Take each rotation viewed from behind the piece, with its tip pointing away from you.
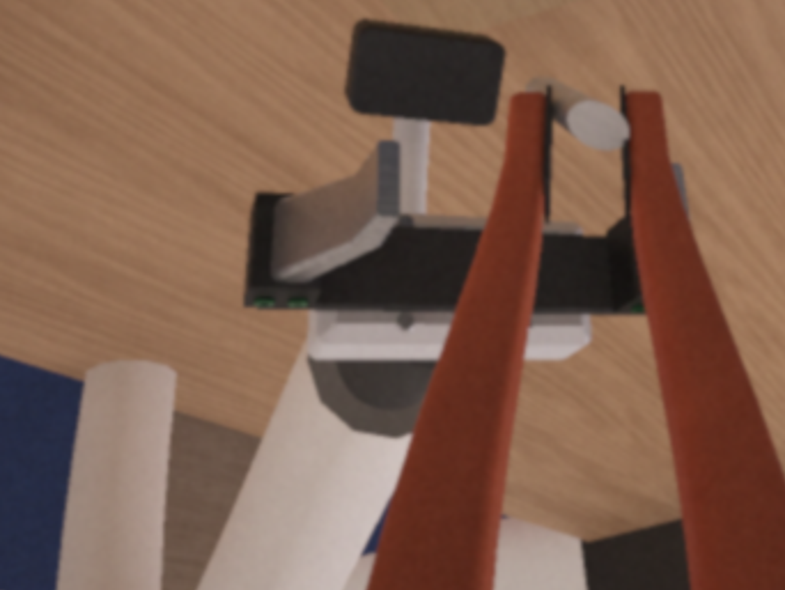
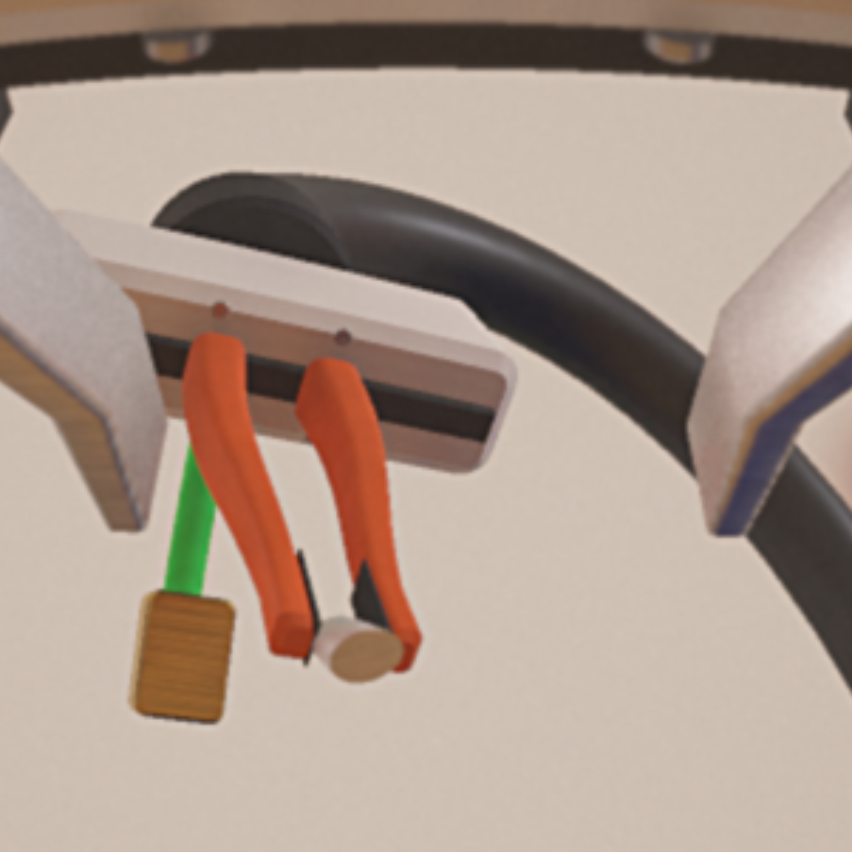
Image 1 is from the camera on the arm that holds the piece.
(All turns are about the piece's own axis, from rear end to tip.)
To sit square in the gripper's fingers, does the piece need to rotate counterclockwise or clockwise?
Counterclockwise
